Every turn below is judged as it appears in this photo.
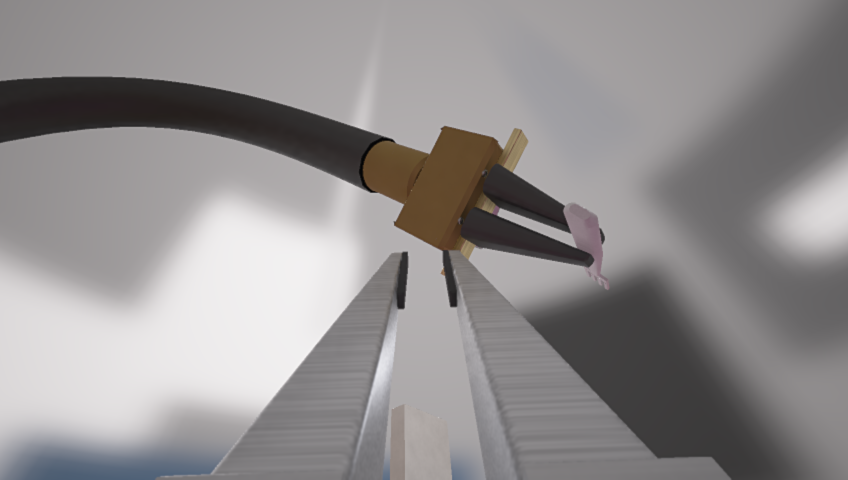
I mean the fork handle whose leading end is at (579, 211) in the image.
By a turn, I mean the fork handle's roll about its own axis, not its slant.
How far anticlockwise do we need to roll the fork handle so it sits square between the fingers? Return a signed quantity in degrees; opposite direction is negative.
12
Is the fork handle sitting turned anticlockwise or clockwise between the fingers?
clockwise
